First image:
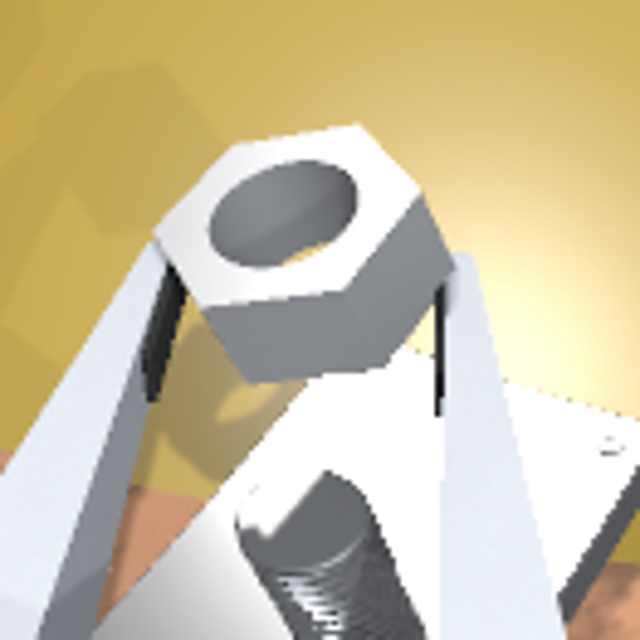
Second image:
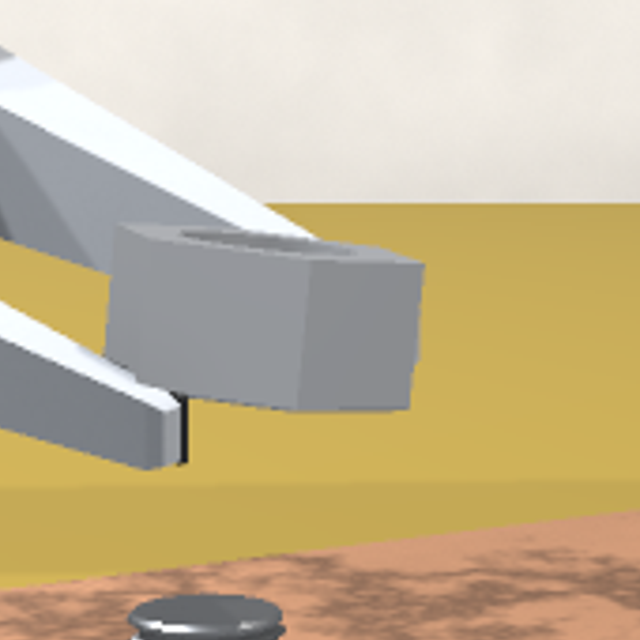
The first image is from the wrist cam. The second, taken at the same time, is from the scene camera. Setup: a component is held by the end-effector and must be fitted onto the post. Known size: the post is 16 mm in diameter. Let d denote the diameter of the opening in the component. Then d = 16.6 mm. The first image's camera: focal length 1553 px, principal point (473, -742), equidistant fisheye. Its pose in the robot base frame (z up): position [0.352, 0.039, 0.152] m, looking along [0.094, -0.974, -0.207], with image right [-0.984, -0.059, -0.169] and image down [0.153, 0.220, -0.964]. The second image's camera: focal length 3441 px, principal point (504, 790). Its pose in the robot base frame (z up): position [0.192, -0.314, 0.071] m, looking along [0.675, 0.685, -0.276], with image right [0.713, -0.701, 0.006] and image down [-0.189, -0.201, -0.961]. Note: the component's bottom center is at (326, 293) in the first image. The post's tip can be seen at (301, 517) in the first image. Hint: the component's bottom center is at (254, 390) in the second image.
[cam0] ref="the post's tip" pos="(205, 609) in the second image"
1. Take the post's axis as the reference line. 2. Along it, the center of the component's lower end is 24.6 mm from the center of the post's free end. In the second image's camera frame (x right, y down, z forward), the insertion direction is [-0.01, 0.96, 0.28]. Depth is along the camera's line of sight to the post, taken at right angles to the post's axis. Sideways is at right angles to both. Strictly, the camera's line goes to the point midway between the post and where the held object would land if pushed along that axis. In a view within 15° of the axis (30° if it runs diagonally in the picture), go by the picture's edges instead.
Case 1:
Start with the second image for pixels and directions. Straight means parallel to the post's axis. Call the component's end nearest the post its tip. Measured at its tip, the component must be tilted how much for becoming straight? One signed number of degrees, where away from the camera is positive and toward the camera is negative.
+3°
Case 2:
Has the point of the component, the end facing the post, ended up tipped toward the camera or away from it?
Toward the camera
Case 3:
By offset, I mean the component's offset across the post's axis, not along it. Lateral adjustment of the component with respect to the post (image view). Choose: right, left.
Left
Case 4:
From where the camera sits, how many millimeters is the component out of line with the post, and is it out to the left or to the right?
5.0 mm, to the right
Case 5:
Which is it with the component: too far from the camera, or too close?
Too close to the camera, 16.2 mm.
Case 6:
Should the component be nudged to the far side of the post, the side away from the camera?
Yes
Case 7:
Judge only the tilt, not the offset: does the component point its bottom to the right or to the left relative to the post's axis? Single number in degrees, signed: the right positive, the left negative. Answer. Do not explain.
-6
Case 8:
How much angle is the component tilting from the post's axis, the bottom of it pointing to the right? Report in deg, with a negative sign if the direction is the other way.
-6
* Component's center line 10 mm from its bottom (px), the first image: (295, 235)
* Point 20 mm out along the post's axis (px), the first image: (255, 426)
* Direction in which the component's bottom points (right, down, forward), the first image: [0.28, 0.95, 0.16]
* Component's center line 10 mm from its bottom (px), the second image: (265, 282)
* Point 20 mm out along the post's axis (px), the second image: (202, 409)
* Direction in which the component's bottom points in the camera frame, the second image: [-0.11, 0.97, 0.22]
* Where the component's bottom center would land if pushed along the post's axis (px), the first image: (374, 414)
